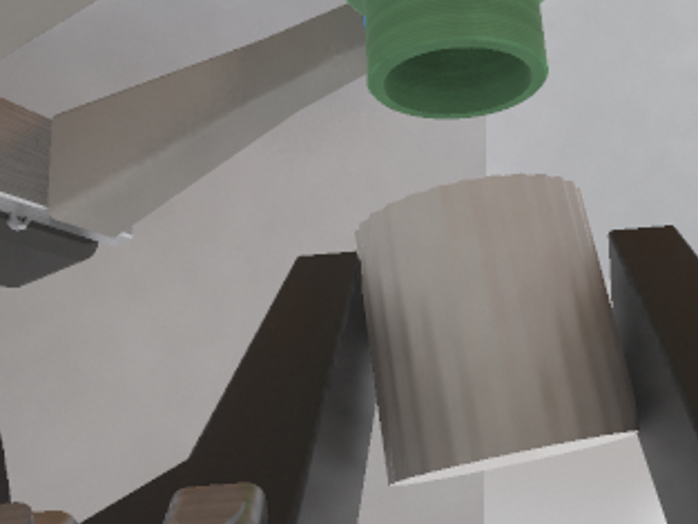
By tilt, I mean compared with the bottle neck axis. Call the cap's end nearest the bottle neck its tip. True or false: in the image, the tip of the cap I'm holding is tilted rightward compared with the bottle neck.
False
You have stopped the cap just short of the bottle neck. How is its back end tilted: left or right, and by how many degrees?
Right, 7°
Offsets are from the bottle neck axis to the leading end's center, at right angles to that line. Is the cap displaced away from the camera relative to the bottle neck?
Yes
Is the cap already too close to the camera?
No
